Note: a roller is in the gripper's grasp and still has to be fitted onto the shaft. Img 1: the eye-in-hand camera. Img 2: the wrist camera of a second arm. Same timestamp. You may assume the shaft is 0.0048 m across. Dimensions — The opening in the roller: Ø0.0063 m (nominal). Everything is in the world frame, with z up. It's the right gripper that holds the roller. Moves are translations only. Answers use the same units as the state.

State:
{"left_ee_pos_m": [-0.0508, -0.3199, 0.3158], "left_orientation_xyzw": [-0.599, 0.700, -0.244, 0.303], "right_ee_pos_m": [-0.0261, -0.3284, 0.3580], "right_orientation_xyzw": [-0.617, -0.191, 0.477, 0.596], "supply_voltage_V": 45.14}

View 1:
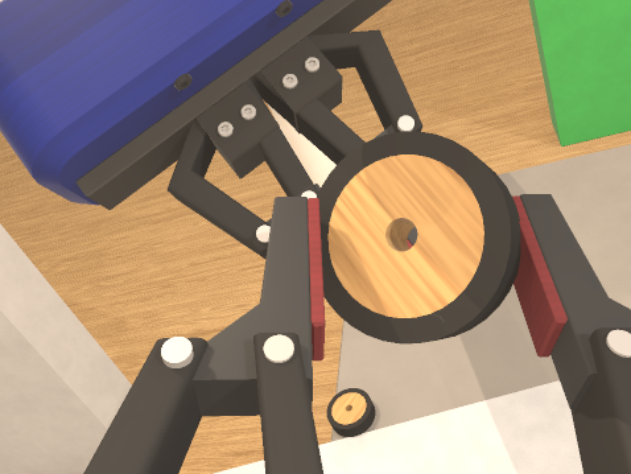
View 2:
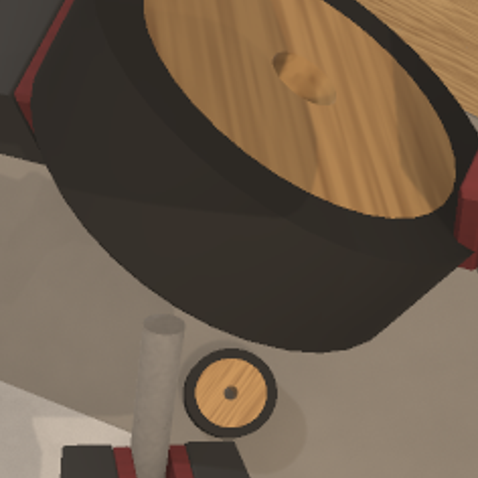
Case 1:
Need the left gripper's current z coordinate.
0.3158 m
